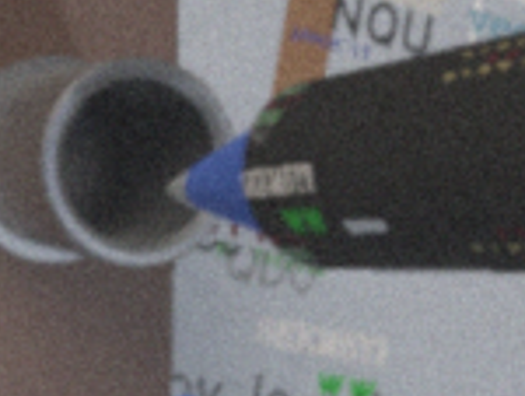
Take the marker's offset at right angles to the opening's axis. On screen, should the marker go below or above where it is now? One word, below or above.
above

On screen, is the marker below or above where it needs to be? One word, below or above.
below

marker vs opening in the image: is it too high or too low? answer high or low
low

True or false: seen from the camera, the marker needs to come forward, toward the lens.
True

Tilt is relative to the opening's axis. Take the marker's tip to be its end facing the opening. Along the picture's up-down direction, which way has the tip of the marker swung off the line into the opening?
Downward

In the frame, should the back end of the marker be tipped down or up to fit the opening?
down

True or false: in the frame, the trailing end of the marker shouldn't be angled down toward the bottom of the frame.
False

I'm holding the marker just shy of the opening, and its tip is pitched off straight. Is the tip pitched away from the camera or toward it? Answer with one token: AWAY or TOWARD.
TOWARD

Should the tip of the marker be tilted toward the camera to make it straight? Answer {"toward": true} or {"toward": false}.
{"toward": false}
